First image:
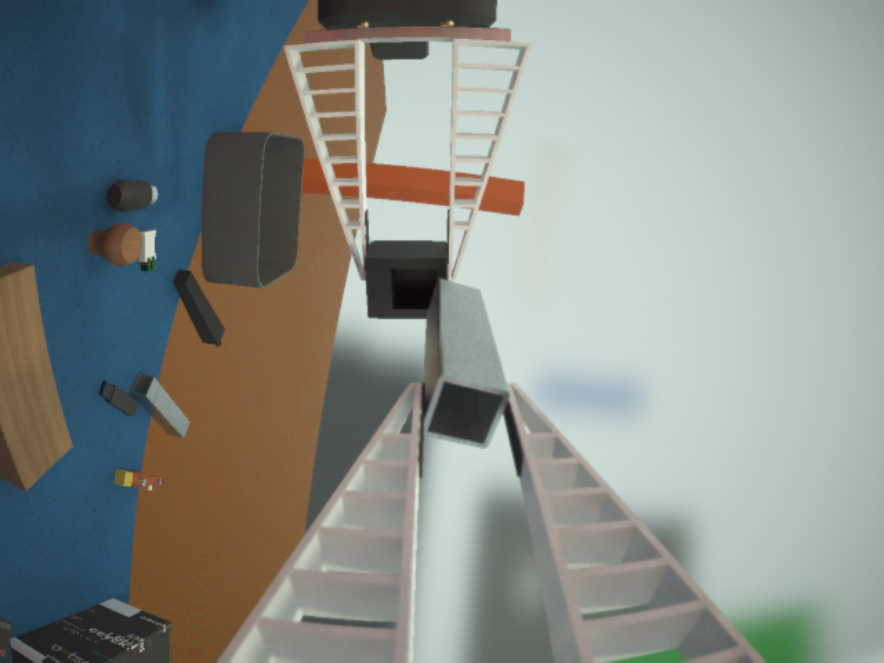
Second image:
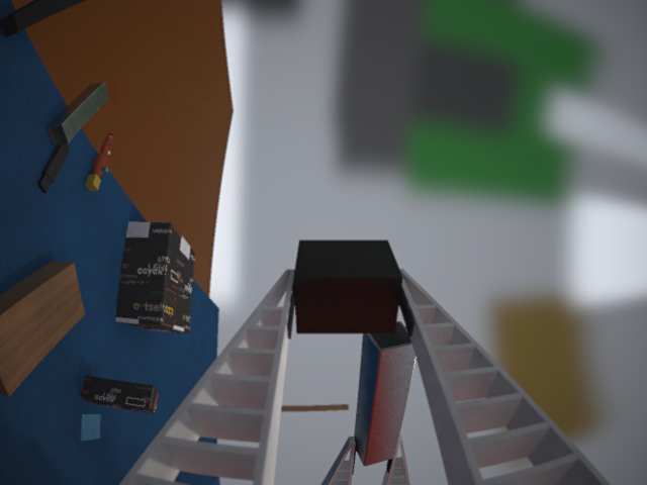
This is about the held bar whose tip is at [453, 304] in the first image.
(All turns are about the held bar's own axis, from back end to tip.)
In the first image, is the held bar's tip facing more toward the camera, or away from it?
Away

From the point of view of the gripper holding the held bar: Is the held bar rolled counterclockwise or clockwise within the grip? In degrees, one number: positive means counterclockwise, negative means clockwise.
-15.6

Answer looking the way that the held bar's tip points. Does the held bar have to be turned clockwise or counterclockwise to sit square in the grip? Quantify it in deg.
Counterclockwise, 15.6°
